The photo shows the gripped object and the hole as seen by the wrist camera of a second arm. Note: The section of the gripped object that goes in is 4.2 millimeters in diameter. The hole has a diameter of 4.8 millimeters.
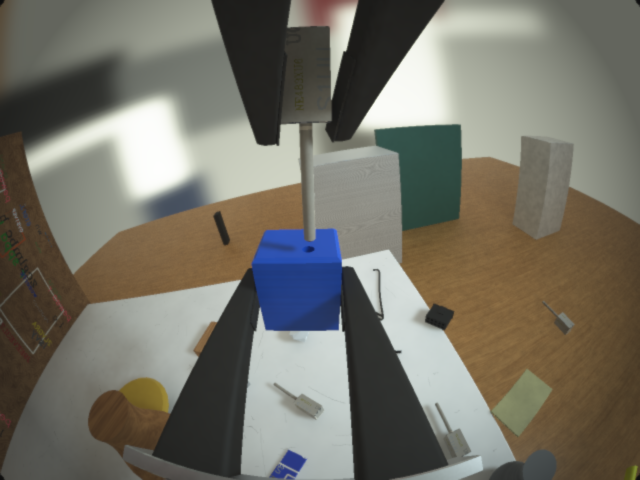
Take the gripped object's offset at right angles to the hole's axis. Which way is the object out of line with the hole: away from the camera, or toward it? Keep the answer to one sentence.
It is out of line toward the camera.
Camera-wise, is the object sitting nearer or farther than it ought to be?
nearer
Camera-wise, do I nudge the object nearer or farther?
farther
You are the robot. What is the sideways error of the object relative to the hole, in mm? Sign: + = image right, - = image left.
+0.7 mm
